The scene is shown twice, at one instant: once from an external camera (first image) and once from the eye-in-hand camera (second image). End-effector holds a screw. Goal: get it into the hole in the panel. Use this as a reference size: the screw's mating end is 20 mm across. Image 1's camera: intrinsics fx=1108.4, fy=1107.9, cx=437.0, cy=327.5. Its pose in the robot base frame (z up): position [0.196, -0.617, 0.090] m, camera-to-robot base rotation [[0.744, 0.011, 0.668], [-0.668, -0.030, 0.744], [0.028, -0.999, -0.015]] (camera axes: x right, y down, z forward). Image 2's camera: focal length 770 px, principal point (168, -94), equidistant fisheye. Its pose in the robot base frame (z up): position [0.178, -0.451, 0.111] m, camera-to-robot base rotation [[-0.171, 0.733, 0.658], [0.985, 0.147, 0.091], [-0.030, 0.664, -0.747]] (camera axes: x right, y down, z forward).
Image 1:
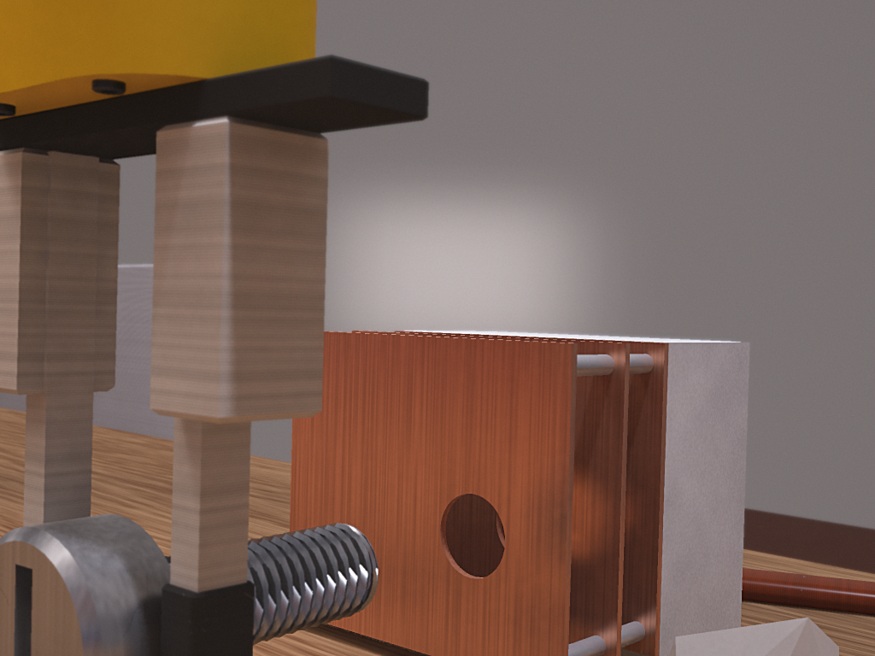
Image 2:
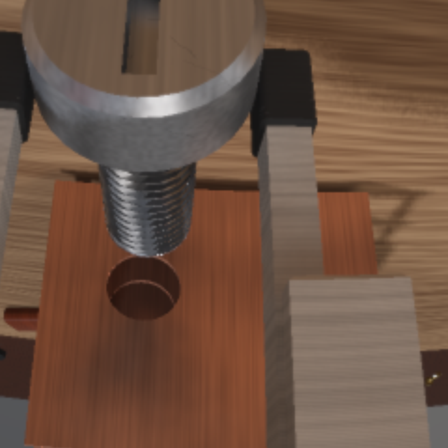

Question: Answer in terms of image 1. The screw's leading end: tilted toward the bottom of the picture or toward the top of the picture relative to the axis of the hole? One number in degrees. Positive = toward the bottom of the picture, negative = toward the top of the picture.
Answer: -1
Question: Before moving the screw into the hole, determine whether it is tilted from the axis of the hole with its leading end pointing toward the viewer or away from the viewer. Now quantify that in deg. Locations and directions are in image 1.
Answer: 3° away
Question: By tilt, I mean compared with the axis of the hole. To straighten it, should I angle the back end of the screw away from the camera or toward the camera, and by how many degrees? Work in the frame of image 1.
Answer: Away from the camera, 3 degrees
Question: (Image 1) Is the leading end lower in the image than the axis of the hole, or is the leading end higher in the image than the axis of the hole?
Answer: Lower
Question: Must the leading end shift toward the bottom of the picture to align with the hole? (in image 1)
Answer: No
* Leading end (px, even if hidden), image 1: (346, 568)
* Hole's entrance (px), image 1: (471, 536)
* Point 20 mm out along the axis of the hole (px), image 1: (415, 547)
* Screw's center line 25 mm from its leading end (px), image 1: (259, 589)
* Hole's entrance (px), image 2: (143, 286)
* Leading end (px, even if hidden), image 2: (148, 220)
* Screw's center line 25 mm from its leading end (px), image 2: (147, 168)
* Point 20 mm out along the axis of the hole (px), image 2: (146, 260)
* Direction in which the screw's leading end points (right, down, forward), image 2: [-0.01, 0.75, 0.66]
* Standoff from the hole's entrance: 41.9 mm
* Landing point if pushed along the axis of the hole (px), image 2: (143, 282)
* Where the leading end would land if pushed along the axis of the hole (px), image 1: (472, 541)
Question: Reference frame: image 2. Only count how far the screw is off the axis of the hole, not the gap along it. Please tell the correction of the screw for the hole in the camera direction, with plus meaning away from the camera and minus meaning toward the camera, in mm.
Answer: -1.3 mm
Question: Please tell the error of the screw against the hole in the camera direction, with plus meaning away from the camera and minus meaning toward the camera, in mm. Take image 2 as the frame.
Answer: +1.3 mm
